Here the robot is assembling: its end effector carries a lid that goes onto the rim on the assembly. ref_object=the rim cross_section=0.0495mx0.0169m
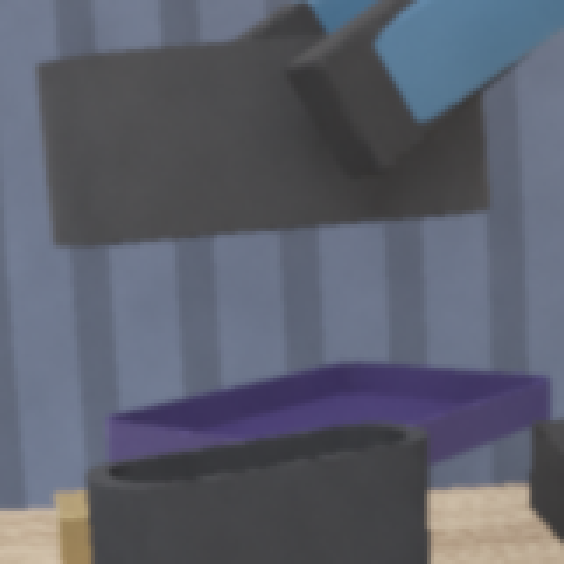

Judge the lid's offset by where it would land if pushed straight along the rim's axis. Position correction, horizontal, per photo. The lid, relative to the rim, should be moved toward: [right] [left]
Left
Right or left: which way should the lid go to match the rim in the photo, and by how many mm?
Left, 2.8 mm
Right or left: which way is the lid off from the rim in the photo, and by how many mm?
Right, 2.8 mm
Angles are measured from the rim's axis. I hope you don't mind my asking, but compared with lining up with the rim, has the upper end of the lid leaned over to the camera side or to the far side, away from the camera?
Camera side
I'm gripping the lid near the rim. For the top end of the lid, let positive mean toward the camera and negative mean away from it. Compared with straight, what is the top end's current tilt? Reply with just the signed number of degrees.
2
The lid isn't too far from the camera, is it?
No, it isn't.
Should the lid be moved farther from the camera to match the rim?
Yes
